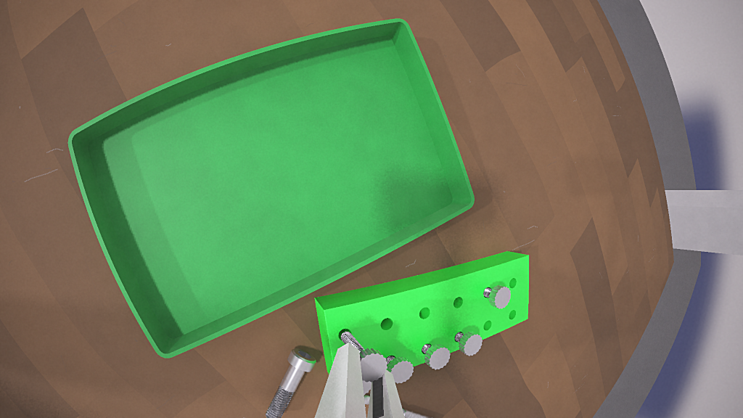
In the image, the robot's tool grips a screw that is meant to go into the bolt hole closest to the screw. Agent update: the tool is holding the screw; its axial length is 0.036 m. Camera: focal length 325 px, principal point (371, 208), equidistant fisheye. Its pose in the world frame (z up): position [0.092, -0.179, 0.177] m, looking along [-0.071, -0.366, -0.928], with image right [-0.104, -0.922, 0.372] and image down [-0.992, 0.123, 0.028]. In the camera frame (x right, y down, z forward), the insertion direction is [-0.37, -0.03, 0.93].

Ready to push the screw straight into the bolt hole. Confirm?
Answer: Yes. It's lined up and straight, so guide it straight in.
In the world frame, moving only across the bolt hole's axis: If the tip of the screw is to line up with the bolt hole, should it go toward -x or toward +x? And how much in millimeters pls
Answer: 0.5 mm -x
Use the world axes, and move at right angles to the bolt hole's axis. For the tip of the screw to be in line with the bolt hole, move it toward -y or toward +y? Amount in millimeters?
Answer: 0.3 mm -y
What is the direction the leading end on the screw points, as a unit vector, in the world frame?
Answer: [0.00, 0.00, -1.00]
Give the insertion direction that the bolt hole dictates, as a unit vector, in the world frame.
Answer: [0.00, 0.00, -1.00]
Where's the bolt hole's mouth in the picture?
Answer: (345, 334)
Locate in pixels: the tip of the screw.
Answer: (346, 336)
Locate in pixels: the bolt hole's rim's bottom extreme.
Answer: (345, 341)
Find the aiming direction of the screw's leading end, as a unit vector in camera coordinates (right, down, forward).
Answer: [-0.37, -0.03, 0.93]
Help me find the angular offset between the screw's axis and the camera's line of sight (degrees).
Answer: 29
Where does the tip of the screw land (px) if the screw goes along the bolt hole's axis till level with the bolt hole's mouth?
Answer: (344, 334)
